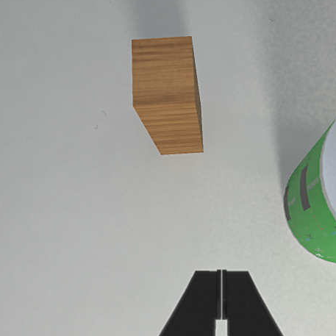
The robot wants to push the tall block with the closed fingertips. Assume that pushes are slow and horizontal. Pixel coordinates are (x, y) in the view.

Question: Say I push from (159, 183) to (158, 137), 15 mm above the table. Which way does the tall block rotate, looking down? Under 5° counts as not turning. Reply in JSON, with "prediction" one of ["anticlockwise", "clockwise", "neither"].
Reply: {"prediction": "clockwise"}
